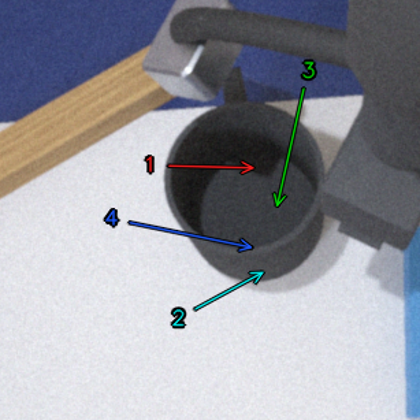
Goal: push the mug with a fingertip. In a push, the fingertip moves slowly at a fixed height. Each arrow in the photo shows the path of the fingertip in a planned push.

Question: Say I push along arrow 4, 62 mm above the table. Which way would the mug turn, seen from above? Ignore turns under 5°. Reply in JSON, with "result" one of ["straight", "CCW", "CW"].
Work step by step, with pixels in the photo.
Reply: The push goes from [129, 222] to [251, 247].
In the photo, it goes mostly right.
The center of mass is at [250, 191]. Projected to the push's height, it's at [245, 175].
The push's line passes below the center of mass.
Pushing right, below the center of mass, turns it counterclockwise.
Answer: {"result": "CCW"}
